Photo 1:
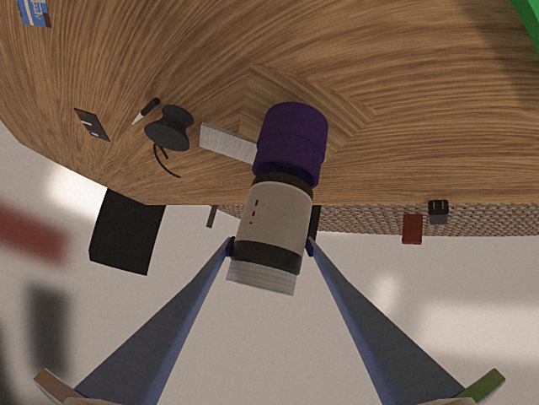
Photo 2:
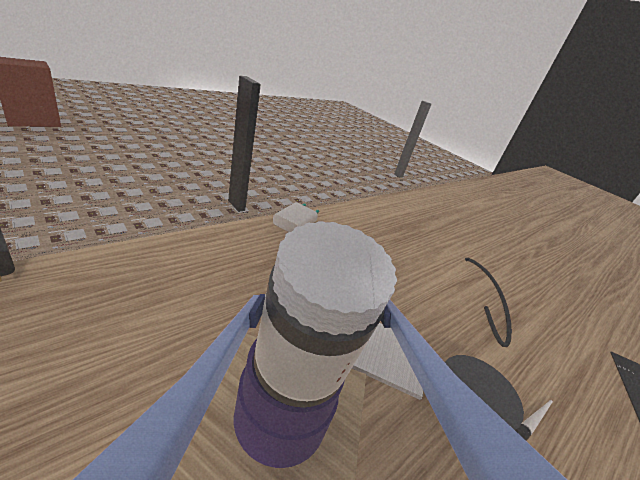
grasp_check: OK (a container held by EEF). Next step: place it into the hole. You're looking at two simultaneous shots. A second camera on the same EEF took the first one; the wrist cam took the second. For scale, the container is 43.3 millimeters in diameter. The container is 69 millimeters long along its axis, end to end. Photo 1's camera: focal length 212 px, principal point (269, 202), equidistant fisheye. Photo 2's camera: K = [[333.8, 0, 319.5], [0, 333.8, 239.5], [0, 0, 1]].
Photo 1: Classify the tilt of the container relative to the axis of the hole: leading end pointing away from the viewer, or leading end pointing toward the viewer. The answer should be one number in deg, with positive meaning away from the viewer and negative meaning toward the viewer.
8
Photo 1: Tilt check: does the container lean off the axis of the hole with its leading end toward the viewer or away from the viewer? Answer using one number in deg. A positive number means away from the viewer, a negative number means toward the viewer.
8
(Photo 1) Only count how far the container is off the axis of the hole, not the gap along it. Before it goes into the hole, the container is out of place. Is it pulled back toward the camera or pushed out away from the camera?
Pulled back
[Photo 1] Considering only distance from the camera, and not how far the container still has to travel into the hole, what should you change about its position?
Move it farther from the camera
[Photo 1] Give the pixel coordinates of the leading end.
(283, 188)
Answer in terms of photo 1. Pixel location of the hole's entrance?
(284, 177)
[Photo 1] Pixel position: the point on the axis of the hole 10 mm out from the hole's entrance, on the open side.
(282, 189)
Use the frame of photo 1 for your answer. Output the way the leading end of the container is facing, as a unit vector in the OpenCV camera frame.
[0.23, -0.88, 0.42]
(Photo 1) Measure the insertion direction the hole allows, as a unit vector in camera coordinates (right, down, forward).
[0.23, -0.93, 0.28]
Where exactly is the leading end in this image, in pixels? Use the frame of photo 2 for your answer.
(300, 361)
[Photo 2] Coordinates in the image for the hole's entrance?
(297, 363)
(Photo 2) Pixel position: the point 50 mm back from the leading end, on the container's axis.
(324, 296)
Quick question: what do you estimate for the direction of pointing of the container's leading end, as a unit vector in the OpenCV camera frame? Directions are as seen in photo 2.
[-0.23, 0.72, 0.66]
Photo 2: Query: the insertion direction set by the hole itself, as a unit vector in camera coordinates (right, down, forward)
[-0.23, 0.81, 0.54]
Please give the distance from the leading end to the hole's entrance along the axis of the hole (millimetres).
11.8 mm
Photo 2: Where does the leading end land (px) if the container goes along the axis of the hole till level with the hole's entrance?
(295, 375)
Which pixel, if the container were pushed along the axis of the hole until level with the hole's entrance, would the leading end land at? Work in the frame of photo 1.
(286, 173)
